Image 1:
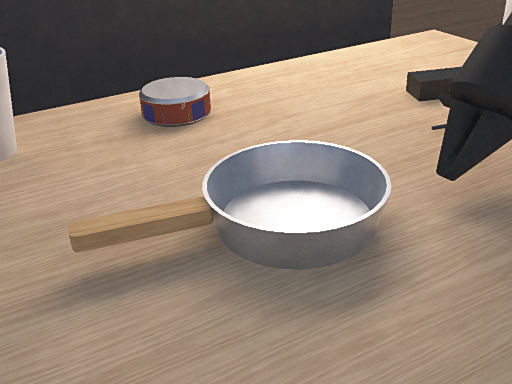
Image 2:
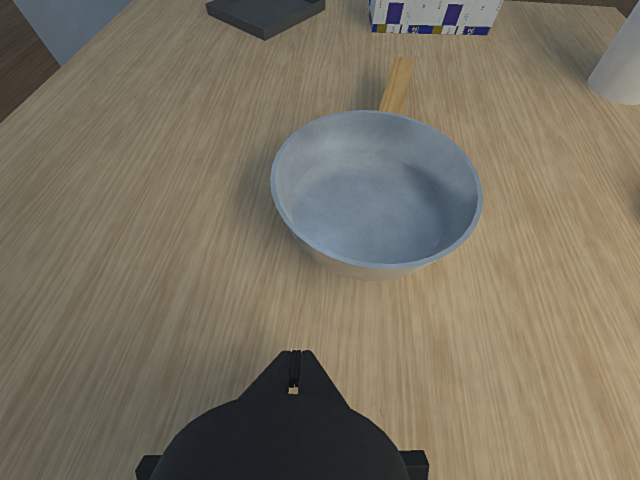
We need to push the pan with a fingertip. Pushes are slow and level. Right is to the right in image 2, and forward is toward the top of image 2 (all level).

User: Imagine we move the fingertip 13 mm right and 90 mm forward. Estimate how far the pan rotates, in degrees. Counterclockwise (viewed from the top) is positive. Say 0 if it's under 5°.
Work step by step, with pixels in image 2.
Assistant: The push goes from (296, 354) to (320, 223).
In image 2, it goes mostly up.
The center of mass is at (370, 191). Projected to the push's height, it's at (373, 182).
The push's line passes left of the center of mass.
Pushing up, left of the center of mass, turns it clockwise.
Answer: -8

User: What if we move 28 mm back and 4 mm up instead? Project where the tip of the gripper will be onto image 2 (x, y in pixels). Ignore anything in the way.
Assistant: (293, 412)

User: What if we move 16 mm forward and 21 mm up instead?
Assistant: (295, 314)
